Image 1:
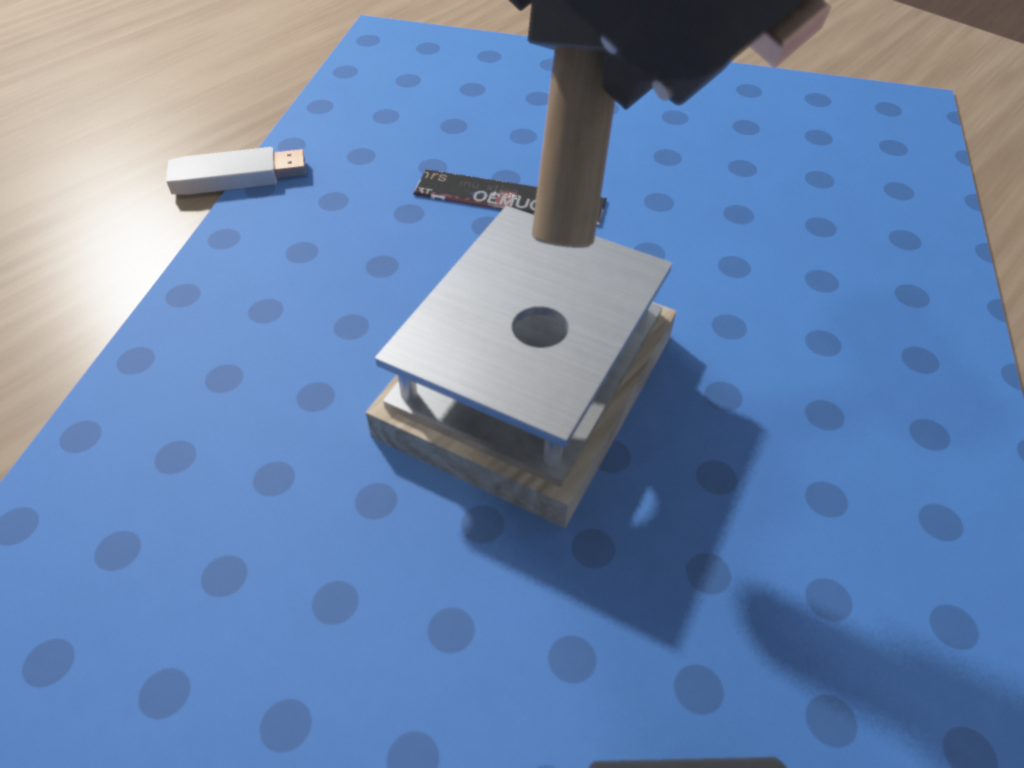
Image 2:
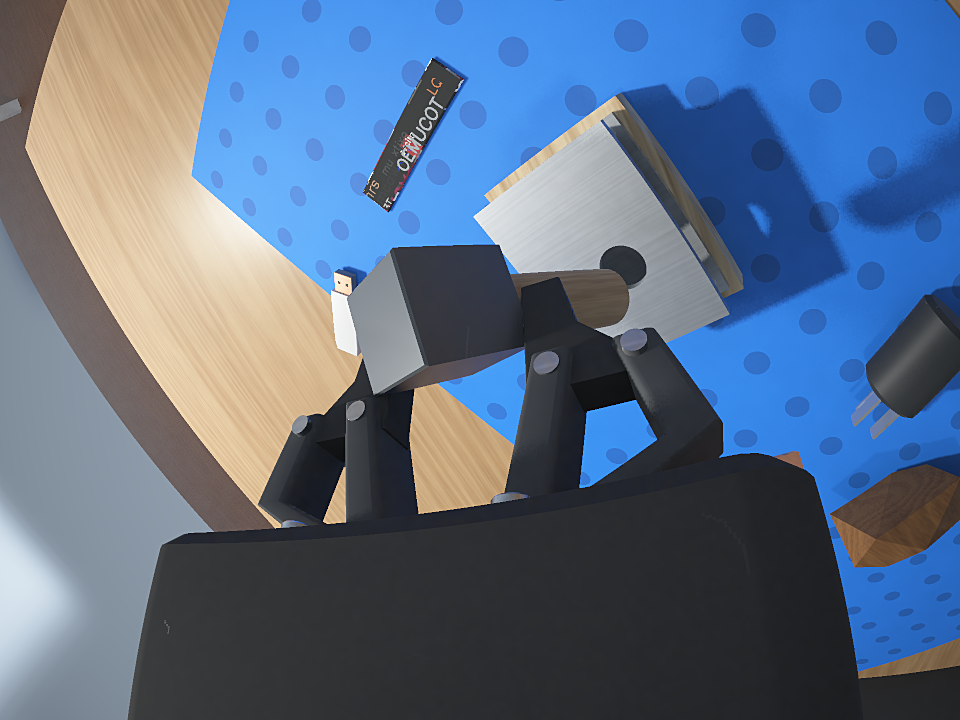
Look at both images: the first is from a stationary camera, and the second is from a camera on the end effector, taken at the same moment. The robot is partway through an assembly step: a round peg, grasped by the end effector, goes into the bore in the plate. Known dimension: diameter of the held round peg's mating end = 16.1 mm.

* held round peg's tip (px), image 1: [562, 242]
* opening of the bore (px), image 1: [540, 326]
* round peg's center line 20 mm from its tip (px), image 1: [573, 161]
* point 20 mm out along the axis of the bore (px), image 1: [543, 274]
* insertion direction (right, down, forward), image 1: [-0.01, 0.64, 0.77]
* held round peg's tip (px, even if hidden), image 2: [607, 297]
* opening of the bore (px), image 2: [622, 267]
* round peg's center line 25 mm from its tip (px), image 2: [548, 304]
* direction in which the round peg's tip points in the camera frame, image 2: [0.76, -0.16, 0.63]
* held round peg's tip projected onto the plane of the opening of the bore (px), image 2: [625, 255]
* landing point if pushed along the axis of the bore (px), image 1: [555, 323]
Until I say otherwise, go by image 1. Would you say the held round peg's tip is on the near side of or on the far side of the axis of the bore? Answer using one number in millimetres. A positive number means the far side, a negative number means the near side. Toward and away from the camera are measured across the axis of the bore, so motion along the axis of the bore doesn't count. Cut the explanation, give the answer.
1.7
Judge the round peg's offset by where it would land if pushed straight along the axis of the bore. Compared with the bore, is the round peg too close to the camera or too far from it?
Too far
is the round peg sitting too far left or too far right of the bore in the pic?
too far right
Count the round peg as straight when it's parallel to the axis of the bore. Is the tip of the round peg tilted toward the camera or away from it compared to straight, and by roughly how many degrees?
Toward the camera, 31°
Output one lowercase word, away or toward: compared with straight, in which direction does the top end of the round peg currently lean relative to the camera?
away
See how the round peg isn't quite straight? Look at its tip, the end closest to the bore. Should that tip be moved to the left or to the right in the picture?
Right
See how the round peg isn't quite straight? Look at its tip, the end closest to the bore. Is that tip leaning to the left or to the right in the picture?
Left
